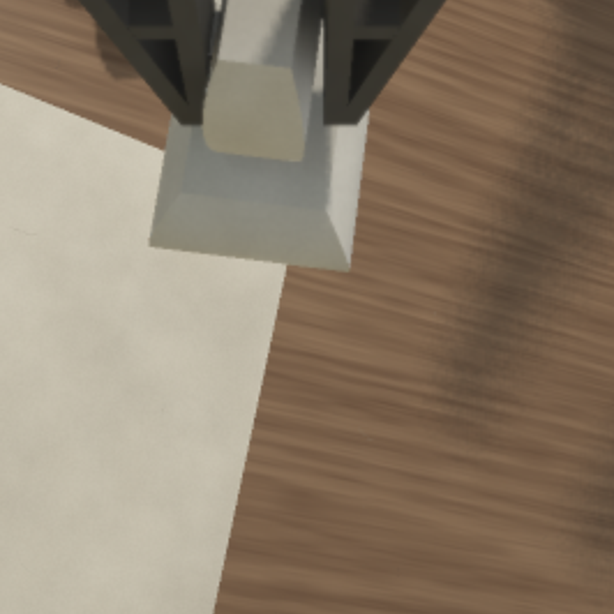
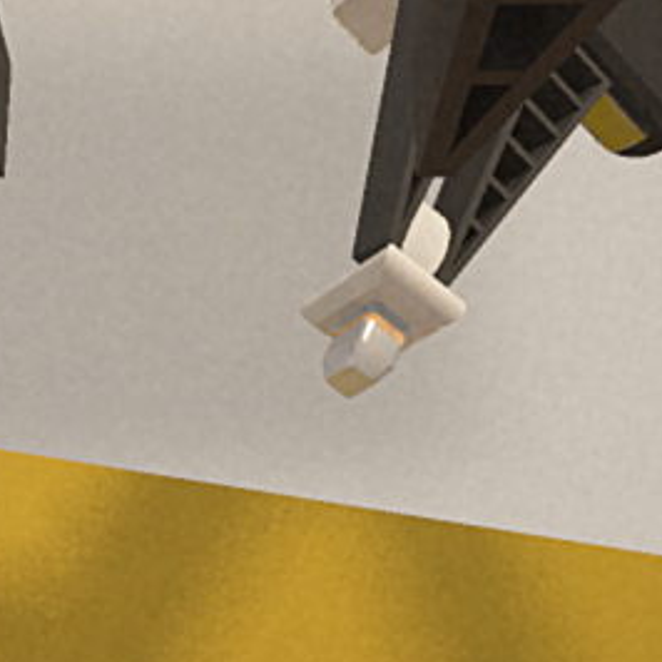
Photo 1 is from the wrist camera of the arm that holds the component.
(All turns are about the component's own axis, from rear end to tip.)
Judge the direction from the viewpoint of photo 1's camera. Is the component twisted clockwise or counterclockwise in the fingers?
Clockwise
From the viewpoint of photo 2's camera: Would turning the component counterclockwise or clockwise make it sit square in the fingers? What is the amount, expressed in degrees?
8° clockwise
